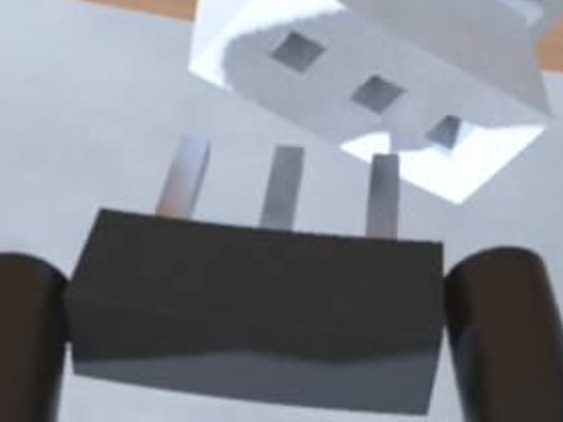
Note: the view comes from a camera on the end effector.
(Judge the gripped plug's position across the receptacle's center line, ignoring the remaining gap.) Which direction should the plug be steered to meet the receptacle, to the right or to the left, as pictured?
It should be steered to the right.
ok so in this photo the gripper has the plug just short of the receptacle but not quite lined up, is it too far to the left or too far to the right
too far to the left
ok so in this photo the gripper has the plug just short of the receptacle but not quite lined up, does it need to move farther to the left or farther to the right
farther to the right
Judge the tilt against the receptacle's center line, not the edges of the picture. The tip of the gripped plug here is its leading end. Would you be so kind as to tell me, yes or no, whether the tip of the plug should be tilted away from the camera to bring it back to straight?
No
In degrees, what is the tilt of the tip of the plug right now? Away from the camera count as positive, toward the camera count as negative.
+8°
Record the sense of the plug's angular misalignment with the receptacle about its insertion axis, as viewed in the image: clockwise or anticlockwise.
anticlockwise
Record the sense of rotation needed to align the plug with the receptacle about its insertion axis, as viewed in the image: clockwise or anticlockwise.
clockwise
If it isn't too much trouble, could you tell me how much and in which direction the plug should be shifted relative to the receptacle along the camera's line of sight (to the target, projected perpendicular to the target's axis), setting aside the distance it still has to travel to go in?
7.9 mm toward the camera
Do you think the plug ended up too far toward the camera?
No
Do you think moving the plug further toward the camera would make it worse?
No
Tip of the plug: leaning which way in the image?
Right
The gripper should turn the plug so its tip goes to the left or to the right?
So the tip goes to the left.
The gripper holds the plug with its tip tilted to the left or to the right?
The tip is tilted to the right.
